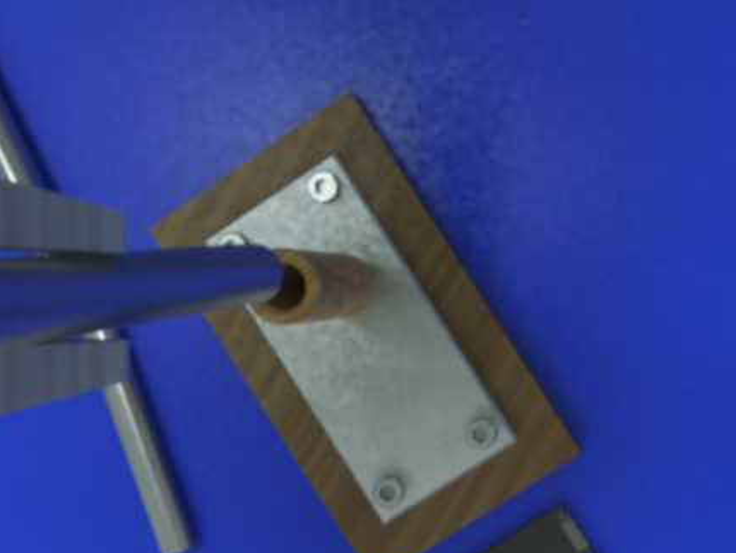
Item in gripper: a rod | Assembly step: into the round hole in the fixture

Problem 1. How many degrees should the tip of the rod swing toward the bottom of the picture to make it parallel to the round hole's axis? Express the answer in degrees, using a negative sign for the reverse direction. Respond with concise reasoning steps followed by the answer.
Tip at (255, 272)
30 mm back along its center line: (87, 292)
If it were straight, that would be at (111, 268)
The difference has a component of 24.4 px toward the bottom of the picture
At about 10.69 px/mm, that's 24.4 / 10.69 = 2.3 mm
Its back end leans asin(2.3 / 30) = 4° that way, so its tip points toward the top of the picture
=> 4

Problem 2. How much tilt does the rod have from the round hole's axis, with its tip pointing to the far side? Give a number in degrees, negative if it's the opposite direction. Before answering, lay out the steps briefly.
If it were straight, the rod would be seen about 25° from end-on
It's seen about 30° from end-on
Its back end leans 30 - 25 = 5° to the far side, so its tip points to the near side
=> -5

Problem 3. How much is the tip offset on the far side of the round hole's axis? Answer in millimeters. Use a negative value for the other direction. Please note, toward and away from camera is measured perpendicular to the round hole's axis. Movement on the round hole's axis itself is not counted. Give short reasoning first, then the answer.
Tip at (255, 272), round hole at (281, 286)
Gap along the axis ≈ 36.6 mm
Pushed straight in, it lands at (350, 275)
Its miss has a component of 69.8 px to the near side
Scale that way ≈ 5.62 px/mm
Offset = 69.8 / 5.62 = 12.4 mm
=> -12.4
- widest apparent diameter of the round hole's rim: 48 px
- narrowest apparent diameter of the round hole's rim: 46 px
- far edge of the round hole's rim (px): (257, 286)
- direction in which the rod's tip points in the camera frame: [0.16, -0.12, 0.98]
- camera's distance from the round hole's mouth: 15.4 cm
